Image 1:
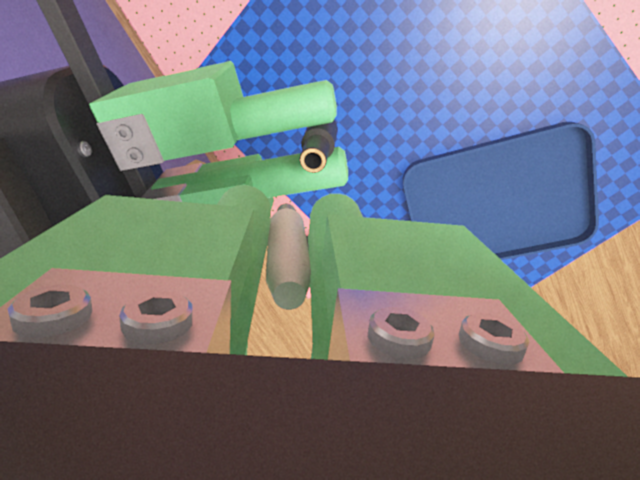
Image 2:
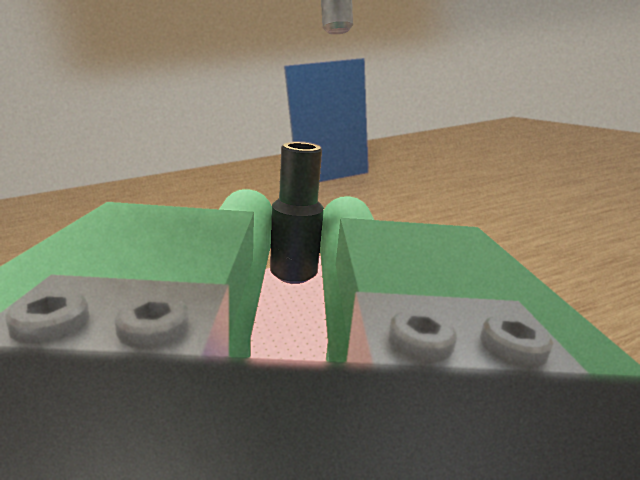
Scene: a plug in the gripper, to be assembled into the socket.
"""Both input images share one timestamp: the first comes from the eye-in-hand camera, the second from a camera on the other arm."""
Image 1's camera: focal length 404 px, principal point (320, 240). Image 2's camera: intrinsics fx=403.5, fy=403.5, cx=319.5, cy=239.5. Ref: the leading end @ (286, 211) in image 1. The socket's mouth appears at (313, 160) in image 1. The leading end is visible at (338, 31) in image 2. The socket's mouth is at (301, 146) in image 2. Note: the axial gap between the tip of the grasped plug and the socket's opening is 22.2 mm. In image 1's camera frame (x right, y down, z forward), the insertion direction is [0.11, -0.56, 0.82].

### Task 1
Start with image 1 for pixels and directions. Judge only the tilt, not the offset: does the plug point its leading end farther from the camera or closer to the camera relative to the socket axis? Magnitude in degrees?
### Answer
14° farther

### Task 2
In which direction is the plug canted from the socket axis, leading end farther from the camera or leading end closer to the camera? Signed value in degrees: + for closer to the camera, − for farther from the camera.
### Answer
-14

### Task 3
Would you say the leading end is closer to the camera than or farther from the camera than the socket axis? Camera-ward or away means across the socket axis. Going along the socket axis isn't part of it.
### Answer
Farther

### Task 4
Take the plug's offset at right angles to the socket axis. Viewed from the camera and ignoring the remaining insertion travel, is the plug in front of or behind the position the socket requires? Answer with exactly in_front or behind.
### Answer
behind

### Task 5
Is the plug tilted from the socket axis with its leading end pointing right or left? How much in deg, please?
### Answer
7° left

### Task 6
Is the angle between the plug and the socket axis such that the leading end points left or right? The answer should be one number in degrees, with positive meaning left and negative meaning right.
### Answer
7
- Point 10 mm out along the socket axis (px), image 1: (309, 173)
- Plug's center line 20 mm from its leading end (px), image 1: (287, 238)
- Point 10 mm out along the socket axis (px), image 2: (305, 97)
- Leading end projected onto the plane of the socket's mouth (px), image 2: (326, 154)
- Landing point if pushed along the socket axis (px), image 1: (297, 177)
